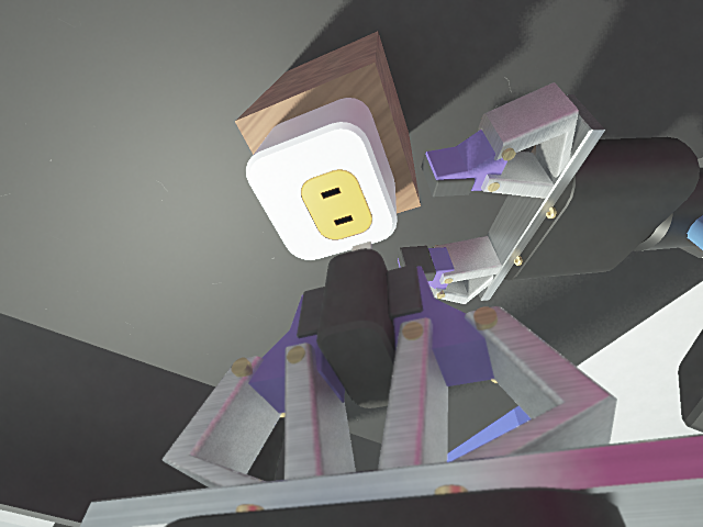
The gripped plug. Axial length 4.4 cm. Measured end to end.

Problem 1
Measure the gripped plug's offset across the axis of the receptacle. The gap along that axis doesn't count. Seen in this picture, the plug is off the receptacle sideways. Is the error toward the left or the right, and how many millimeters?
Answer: Toward the right, 13.3 mm
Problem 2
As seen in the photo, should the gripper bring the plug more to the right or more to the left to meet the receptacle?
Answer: It should bring it more to the left.
